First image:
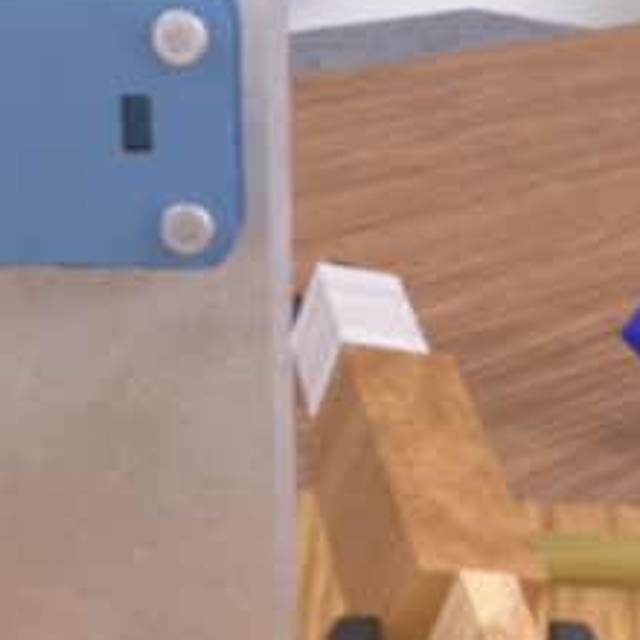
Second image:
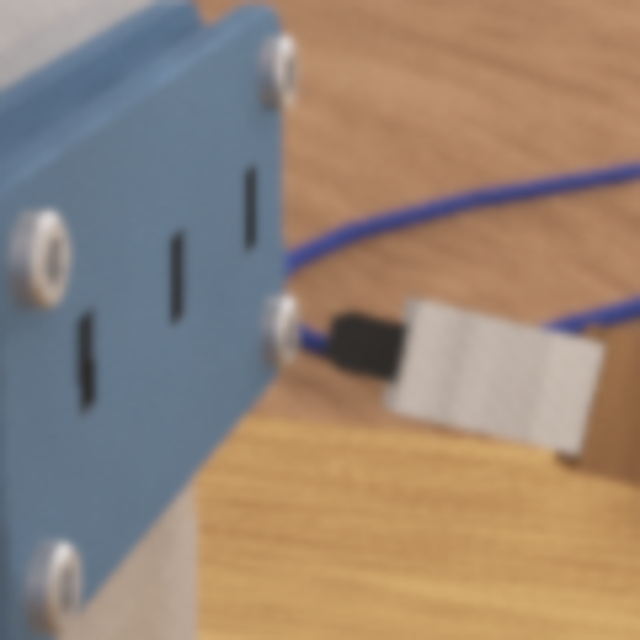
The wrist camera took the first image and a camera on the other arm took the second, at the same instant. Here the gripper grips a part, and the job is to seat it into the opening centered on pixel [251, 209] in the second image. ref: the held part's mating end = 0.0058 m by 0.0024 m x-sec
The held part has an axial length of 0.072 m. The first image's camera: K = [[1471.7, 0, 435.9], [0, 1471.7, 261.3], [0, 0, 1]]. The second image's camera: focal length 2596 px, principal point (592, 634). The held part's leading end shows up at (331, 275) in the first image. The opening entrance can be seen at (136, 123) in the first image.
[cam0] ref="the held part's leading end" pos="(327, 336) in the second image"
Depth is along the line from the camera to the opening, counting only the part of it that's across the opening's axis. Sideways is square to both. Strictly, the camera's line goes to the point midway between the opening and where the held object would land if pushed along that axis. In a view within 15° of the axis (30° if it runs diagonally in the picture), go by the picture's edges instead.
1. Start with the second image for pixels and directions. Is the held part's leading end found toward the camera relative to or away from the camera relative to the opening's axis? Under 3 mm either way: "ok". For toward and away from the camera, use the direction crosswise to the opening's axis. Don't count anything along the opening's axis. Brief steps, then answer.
The second image: tip at (327, 336), opening at (251, 209)
The first image: tip at (331, 275), opening at (136, 123)
Let g be the gap along the axis, d the offset away from the second image's camera, and s the offset downward in the second image
s ≈ 10.6 mm
In the second image it looks 7.8 mm out along the axis: 0.97 g + 0.25 d - 0.01 s = 7.8
In the first image it looks 28.7 mm across the axis (right is positive): 0.9 d + 0.43 s = 28.7
Solving: g = 1.2 mm, d = 26.8 mm
Final answer: Away

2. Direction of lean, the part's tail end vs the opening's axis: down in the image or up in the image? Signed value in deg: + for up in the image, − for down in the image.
-9

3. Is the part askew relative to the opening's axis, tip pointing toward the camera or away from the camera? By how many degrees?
19° toward

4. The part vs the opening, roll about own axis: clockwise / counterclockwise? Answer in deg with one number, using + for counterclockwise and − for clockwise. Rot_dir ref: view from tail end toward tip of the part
-17
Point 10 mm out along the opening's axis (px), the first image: (117, 144)
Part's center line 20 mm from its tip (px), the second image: (532, 385)
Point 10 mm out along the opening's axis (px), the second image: (369, 218)
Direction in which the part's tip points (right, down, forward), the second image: [-0.95, -0.21, -0.22]
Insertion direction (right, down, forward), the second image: [-0.99, -0.10, 0.11]
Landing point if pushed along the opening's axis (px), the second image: (316, 335)
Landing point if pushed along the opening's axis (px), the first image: (332, 272)

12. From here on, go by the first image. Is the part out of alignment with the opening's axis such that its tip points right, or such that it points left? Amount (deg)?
20° left

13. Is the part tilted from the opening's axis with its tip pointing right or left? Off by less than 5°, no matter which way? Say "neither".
Left
